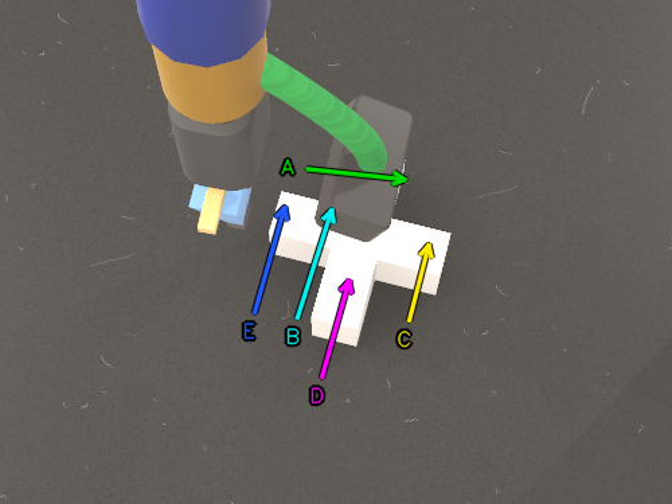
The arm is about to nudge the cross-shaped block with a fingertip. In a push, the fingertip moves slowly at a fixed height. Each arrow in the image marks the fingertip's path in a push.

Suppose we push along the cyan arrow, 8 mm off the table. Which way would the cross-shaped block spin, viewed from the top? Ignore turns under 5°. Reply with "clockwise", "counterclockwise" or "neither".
clockwise
